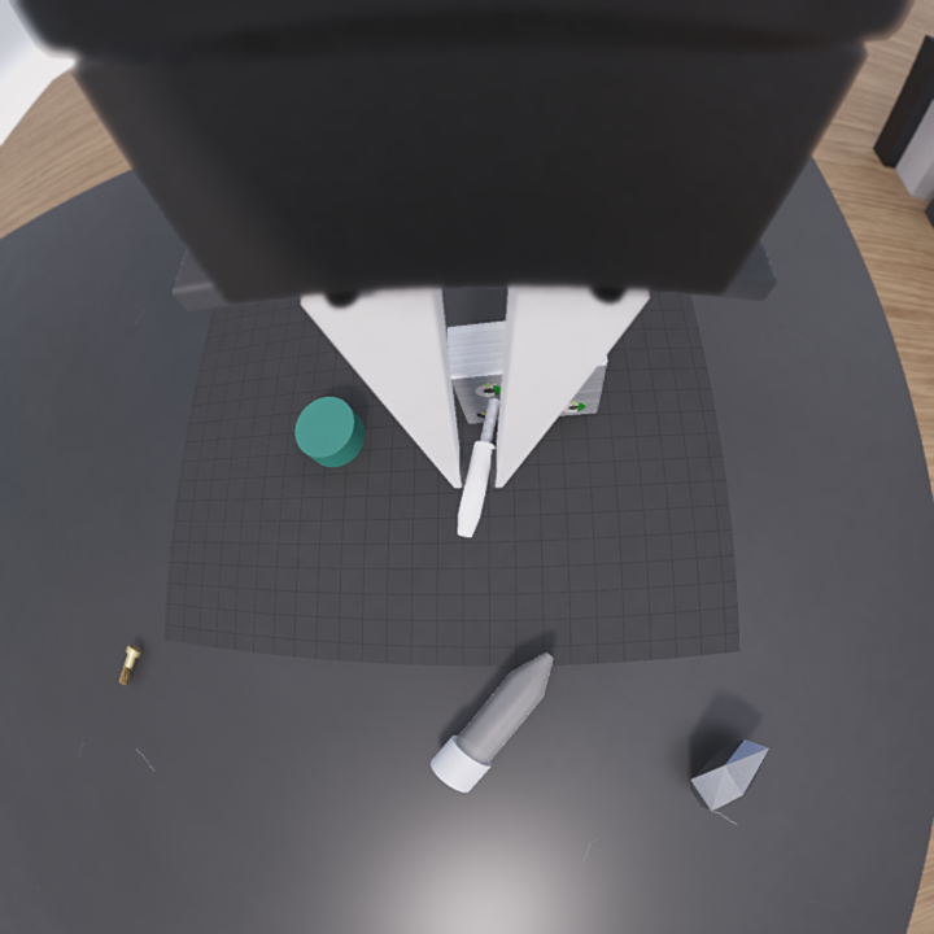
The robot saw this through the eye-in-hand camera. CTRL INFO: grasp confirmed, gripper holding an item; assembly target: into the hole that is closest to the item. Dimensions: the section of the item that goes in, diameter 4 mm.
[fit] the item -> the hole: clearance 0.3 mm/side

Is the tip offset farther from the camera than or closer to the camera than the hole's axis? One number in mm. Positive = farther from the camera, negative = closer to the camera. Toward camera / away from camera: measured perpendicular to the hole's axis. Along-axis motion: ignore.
-4
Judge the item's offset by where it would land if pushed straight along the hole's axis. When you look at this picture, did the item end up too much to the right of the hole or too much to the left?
right
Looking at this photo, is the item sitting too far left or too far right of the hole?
It's sitting too far right.
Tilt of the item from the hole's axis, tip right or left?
right
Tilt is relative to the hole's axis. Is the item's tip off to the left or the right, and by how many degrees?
The right, 15°
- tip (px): [494, 399]
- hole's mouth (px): [489, 390]
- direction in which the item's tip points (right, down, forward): [0.21, -0.93, 0.28]
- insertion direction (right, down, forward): [-0.04, -0.95, 0.30]
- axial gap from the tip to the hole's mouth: 6 mm
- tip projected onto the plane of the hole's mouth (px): [493, 385]
